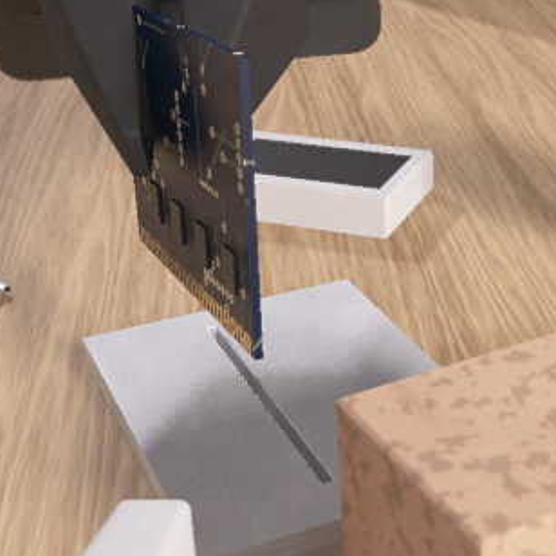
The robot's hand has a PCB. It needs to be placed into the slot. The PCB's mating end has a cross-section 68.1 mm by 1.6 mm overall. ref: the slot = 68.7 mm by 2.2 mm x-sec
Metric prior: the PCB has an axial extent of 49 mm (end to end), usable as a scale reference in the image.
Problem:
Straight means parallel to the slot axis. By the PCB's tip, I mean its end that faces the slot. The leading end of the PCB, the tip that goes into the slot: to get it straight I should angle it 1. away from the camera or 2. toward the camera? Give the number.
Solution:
1
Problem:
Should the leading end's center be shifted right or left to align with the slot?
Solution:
Right
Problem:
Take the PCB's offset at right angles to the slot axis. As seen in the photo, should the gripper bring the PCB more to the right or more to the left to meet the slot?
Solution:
It should bring it more to the right.
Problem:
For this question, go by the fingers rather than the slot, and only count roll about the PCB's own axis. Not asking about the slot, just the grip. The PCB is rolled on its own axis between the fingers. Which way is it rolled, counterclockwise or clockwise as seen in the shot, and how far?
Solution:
Counterclockwise, 22°
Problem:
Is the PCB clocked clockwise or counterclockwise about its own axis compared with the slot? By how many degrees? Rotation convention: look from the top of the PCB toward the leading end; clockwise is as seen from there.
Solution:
1° counterclockwise
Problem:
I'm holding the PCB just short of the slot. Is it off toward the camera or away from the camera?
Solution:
It's off toward the camera.
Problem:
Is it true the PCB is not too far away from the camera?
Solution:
Yes
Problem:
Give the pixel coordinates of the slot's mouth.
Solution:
(263,394)
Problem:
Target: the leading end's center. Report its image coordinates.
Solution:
(194,292)
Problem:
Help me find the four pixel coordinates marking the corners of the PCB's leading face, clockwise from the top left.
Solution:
(141,242), (148,241), (260,356), (251,358)
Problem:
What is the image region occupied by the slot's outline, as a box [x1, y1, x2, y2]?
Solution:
[208, 326, 332, 480]
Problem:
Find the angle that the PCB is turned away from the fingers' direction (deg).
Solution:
66
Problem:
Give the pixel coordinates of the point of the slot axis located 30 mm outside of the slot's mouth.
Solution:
(249,264)
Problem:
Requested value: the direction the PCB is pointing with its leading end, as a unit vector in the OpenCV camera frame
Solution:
[-0.03, 0.87, 0.50]
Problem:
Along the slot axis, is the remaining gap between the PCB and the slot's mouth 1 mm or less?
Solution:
No
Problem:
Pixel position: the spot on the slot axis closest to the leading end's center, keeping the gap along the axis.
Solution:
(251,281)
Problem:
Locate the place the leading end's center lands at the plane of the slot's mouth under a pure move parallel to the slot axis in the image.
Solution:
(209,407)
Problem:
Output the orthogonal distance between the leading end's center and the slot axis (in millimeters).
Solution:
12
